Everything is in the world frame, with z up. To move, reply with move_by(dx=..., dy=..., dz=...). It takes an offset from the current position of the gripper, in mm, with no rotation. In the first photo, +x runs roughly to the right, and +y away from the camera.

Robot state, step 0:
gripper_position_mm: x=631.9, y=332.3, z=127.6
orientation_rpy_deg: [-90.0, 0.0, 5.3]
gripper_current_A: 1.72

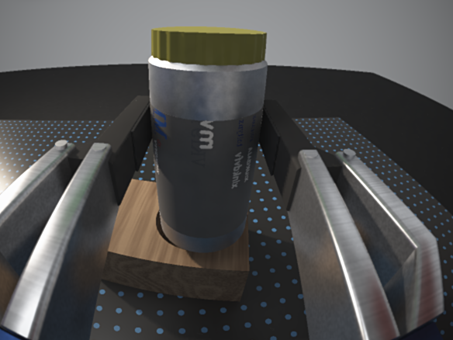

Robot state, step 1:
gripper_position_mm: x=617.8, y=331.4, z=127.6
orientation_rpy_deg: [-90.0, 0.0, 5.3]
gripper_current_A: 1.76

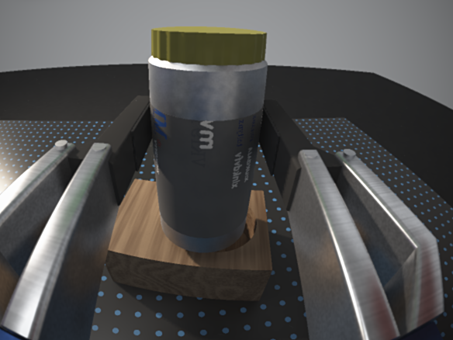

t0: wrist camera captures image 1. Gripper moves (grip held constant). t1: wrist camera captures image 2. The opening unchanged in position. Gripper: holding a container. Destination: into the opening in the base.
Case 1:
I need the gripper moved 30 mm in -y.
move_by(dx=0.0, dy=-30.0, dz=0.0)
